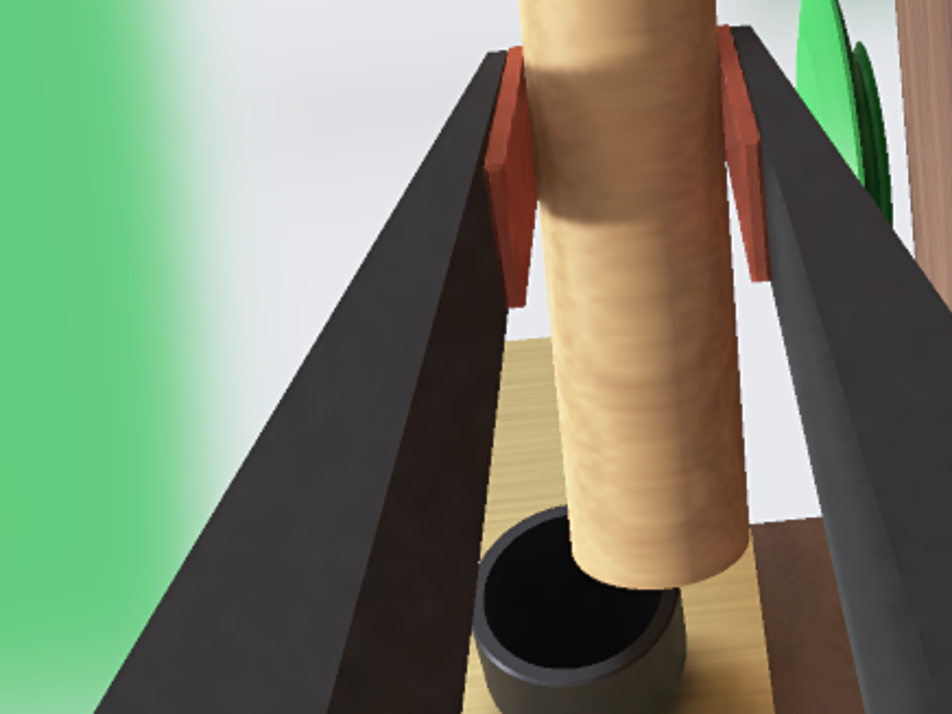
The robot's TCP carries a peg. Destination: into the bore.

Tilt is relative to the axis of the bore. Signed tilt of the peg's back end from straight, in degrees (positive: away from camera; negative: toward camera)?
+22°
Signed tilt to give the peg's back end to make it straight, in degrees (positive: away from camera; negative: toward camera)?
-22°
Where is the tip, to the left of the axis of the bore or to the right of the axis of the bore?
Right
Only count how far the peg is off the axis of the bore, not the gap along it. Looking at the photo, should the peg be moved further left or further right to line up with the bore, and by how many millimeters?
Further left, 12 mm
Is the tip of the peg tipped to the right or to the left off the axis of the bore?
Left
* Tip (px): [661, 539]
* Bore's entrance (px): [573, 587]
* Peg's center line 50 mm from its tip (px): [629, 156]
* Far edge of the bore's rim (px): [563, 515]
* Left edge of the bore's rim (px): [483, 605]
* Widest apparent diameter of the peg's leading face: 178 px
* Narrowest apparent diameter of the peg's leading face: 93 px
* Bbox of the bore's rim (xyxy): [483, 513, 662, 669]
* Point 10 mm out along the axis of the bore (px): [563, 539]
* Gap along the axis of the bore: 9 mm
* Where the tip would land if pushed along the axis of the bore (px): [666, 580]
